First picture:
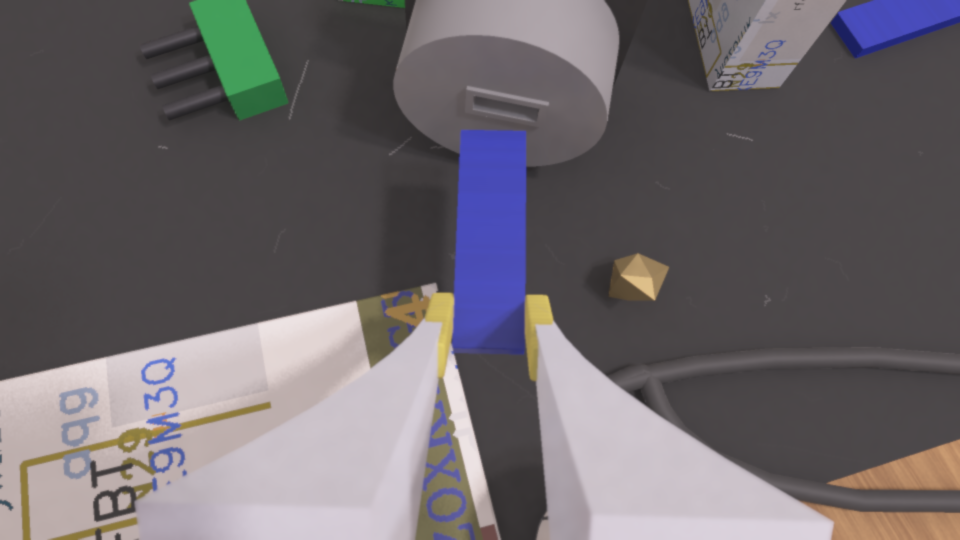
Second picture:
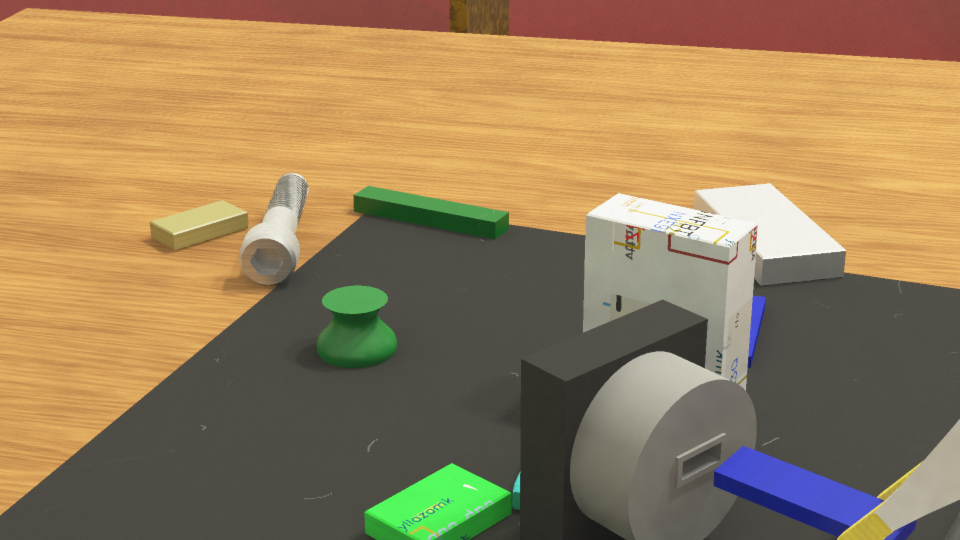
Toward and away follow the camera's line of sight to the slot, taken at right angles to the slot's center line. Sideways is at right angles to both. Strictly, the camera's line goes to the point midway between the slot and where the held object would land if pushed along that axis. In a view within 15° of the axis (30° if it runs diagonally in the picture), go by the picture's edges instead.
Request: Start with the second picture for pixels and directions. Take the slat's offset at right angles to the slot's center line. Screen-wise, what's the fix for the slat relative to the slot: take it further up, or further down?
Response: Take it further down on the screen.

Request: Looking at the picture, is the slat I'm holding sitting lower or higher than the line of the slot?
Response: higher

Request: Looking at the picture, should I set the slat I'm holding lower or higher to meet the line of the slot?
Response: lower

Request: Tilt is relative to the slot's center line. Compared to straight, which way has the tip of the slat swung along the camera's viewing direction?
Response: Toward the camera

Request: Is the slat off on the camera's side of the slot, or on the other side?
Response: the camera's side

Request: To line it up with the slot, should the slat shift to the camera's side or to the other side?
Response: the other side

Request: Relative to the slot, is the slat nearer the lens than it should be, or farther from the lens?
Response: Nearer

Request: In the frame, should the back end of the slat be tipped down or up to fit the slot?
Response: down

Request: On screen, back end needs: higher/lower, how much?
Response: Lower, 5°

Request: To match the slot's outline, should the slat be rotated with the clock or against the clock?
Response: with

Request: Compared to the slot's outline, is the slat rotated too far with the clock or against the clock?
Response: against
